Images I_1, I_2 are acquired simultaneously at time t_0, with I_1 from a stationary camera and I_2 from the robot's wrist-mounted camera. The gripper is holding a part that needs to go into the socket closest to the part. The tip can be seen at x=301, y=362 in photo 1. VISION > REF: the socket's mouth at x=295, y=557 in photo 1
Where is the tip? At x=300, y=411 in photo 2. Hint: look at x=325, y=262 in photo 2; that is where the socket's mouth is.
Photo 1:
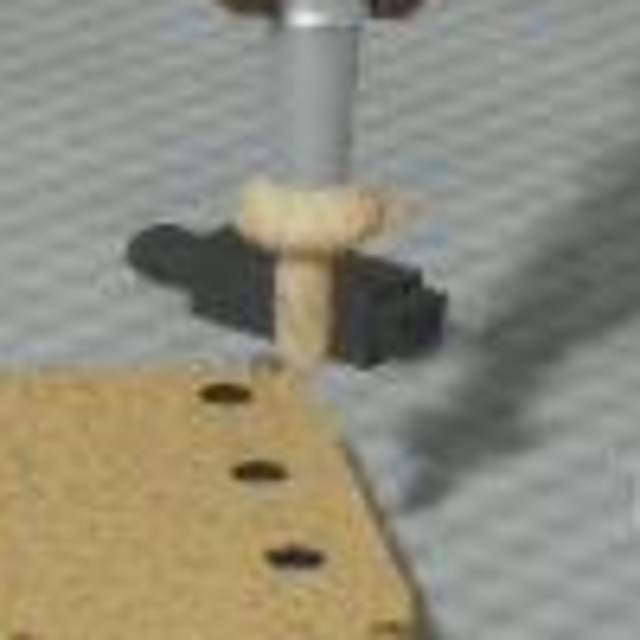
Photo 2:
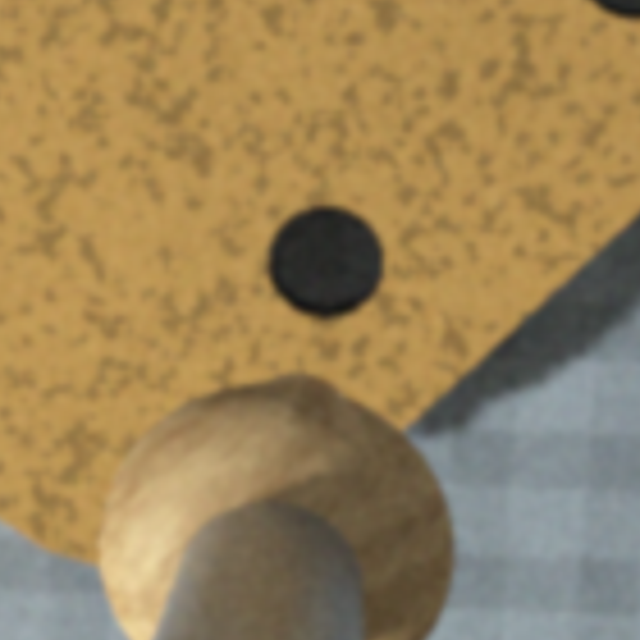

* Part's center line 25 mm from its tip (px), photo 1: x=307, y=188
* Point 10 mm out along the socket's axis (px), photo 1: x=297, y=491
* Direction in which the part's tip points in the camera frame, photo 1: [-0.01, 0.93, 0.38]
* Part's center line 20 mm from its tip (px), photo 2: x=278, y=539
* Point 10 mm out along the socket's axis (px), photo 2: x=317, y=310
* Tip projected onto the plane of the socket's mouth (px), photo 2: x=325, y=262
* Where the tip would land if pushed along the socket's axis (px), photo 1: x=294, y=557
